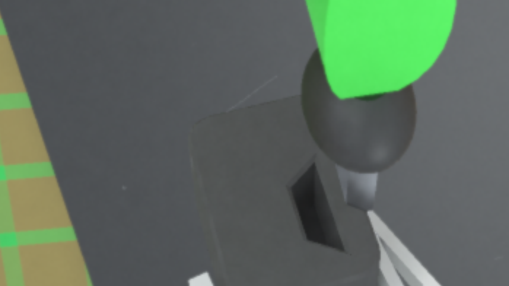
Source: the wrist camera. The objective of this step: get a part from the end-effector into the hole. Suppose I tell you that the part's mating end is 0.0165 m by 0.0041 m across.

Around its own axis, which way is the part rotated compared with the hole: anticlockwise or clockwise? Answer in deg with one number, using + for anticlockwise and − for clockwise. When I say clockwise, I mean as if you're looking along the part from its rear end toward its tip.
-4
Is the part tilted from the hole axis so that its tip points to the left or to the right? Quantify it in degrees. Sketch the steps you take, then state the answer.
Tip at (349, 185)
30 mm back along its center line: (360, 83)
If it were straight, that would be at (354, 88)
The difference has a component of 6.0 px to the right
At about 6.09 px/mm, that's 6.0 / 6.09 = 1.0 mm
Its rear end leans asin(1.0 / 30) = 2° that way, so its tip points to the left
=> left, 2°
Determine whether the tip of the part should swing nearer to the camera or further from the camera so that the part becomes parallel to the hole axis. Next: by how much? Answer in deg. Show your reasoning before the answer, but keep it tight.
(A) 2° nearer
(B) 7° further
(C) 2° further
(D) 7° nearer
Tip at (349, 185)
30 mm back along its center line: (360, 83)
If it were straight, that would be at (354, 88)
The difference has a component of 4.7 px further from the camera
At about 4.93 px/mm, that's 4.7 / 4.93 = 1.0 mm
Its rear end leans asin(1.0 / 30) = 2° that way, so its tip points nearer to the camera
=> C
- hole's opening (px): (314, 207)
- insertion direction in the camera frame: [-0.05, 0.65, 0.76]
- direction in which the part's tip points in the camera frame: [-0.08, 0.67, 0.73]
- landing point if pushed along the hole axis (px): (348, 207)
